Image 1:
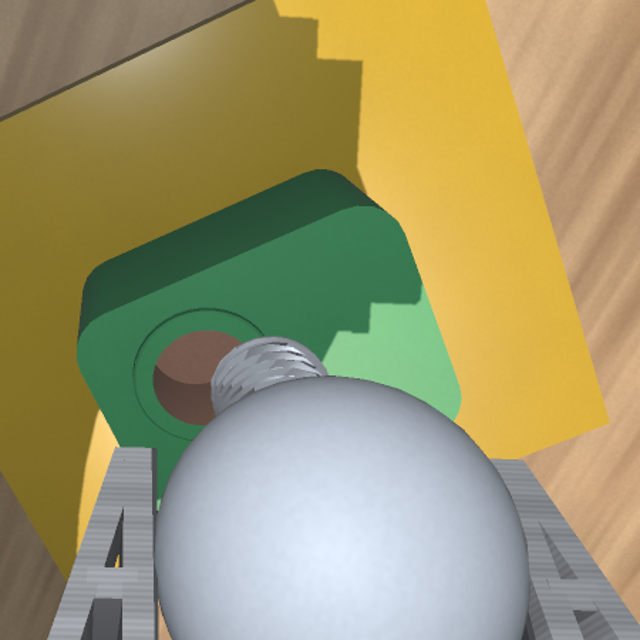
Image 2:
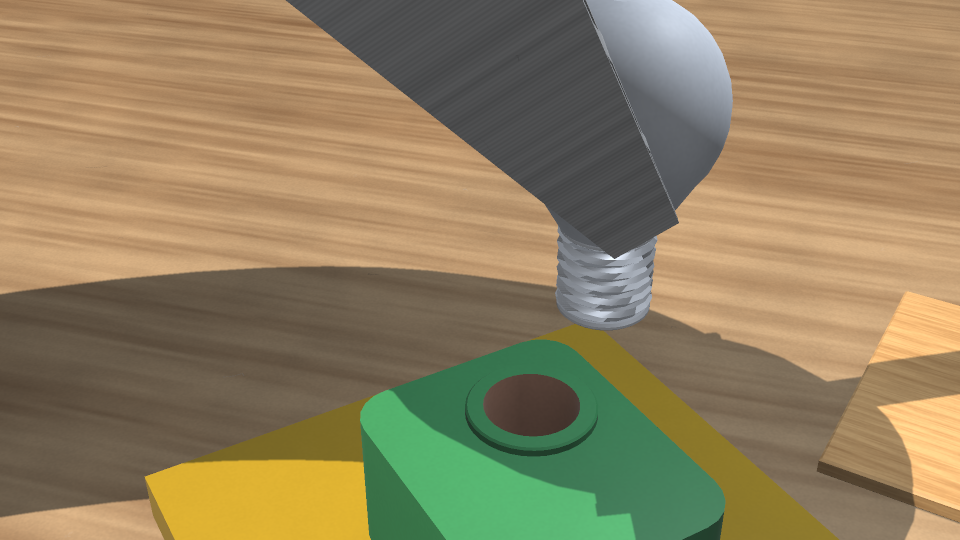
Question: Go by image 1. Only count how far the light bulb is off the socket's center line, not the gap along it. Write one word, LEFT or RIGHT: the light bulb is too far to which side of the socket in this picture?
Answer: RIGHT
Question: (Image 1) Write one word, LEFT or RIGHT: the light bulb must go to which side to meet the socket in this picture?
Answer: LEFT
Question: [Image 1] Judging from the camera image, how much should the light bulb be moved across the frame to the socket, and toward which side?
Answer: 9.1 mm toward the left
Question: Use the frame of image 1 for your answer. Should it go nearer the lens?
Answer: No
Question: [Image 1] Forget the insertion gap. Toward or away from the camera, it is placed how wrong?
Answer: Too much toward the camera
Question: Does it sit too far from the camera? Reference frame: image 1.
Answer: No.
